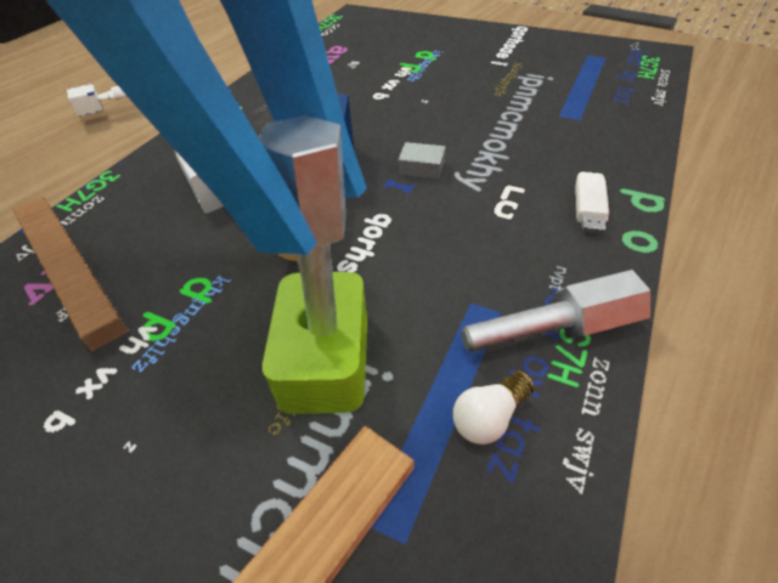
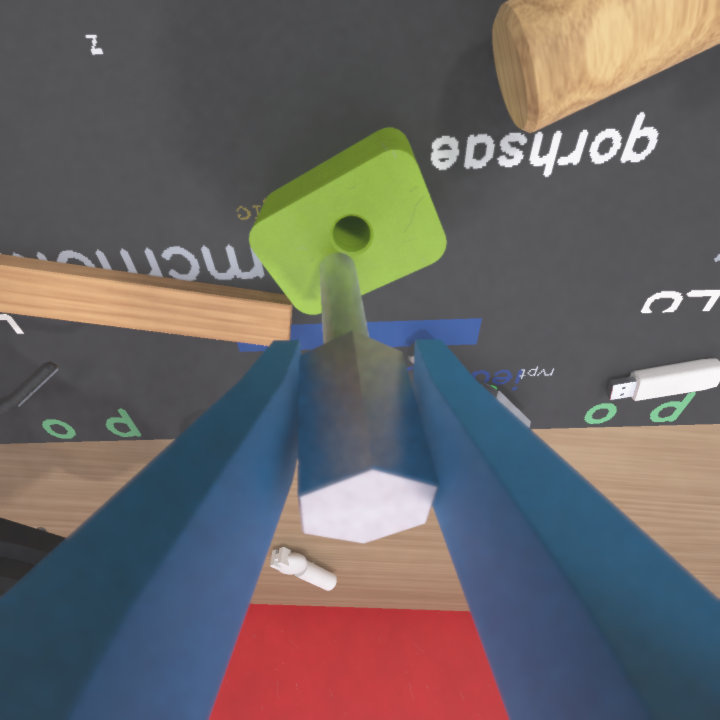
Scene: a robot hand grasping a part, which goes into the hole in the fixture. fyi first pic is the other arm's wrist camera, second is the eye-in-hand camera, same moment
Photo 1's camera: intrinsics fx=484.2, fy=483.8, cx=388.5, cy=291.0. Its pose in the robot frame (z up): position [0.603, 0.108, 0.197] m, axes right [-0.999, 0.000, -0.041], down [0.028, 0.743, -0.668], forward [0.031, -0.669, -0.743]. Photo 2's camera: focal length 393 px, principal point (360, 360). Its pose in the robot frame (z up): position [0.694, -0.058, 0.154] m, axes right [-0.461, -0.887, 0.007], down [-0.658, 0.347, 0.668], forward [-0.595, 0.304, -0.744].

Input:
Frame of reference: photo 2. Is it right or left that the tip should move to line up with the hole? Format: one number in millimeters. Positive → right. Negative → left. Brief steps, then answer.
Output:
Tip at (337, 267), hole at (351, 235)
Gap along the axis ≈ 3.1 mm
Pushed straight in, it lands at (337, 262)
Its miss has a component of 12.7 px left
Scale that way ≈ 2.91 px/mm
Offset = 12.7 / 2.91 = 4.4 mm
Answer: 4.4

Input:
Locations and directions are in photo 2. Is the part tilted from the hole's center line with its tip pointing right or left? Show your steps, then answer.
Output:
Tip at (337, 267)
50 mm back along its center line: (349, 365)
If it were straight, that would be at (330, 365)
The difference has a component of 19.4 px right
At about 3.97 px/mm, that's 19.4 / 3.97 = 4.9 mm
Its tail end leans asin(4.9 / 50) = 6° that way, so its tip points left
Answer: left

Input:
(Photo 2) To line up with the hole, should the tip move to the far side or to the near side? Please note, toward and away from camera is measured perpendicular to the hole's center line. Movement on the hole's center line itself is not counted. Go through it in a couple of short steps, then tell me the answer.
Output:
Photo 2: tip at (337, 267), hole at (351, 235)
Photo 1: tip at (323, 328), hole at (311, 317)
Let g be the gap along the axis, d the offset away from photo 2's camera, and s the offset to the right in photo 2
s ≈ -4.4 mm
In photo 2 it looks 10.5 mm out along the axis: 0.41 g + 0.91 d + 0.03 s = 10.5
In photo 1 it looks -6.0 mm out along the axis: 0.65 g - 0.57 d + 0.5 s = -6.0
Solving: g = 3.2 mm, d = 10.3 mm
Answer: near side

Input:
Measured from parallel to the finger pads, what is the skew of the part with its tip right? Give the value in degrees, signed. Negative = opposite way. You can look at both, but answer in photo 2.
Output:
-6
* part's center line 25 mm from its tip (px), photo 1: (318, 286)
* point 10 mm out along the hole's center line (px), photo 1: (308, 302)
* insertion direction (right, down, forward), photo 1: [0.04, 0.67, 0.74]
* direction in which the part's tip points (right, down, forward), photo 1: [-0.01, 0.73, 0.68]
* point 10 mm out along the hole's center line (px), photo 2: (351, 249)
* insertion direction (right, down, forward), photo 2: [-0.01, -0.67, 0.74]
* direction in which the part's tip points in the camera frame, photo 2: [-0.10, -0.67, 0.74]
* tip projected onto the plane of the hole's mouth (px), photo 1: (324, 332)
